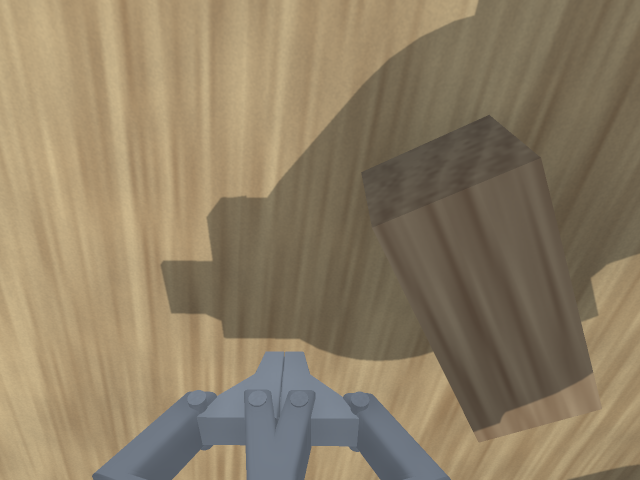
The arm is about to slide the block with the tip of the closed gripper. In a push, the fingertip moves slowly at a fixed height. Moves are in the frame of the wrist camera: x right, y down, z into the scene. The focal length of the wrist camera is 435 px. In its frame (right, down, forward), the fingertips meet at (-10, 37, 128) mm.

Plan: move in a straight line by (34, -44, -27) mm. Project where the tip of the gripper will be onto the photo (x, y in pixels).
(423, 210)

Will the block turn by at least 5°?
Yes.
